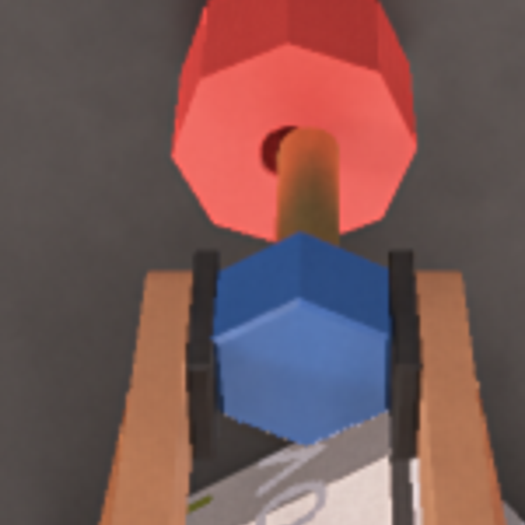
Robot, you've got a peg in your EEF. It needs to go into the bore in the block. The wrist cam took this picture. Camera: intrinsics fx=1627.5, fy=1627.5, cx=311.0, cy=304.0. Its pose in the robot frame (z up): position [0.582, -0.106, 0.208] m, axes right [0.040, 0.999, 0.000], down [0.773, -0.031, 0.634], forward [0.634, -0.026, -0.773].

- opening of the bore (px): (291, 154)
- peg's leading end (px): (309, 150)
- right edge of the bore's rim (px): (322, 154)
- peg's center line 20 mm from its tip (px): (306, 269)
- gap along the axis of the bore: 3.7 mm
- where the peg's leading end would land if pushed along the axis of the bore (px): (309, 131)

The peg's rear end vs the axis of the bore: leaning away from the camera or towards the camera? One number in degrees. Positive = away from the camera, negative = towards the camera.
1

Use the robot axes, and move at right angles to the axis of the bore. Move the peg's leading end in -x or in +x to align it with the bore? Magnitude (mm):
2.9 mm +x

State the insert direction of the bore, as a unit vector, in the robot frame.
[0.00, 0.00, -1.00]

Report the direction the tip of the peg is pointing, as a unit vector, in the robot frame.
[-0.01, 0.02, -1.00]

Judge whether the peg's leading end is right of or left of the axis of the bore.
right

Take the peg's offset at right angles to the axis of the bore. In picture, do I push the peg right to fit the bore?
No

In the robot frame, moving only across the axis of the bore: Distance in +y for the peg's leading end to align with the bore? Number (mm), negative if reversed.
-2.1

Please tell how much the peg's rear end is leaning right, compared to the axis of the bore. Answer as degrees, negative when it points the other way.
-1

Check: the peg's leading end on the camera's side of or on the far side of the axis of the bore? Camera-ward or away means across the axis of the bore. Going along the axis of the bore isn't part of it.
camera's side

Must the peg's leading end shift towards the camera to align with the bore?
no
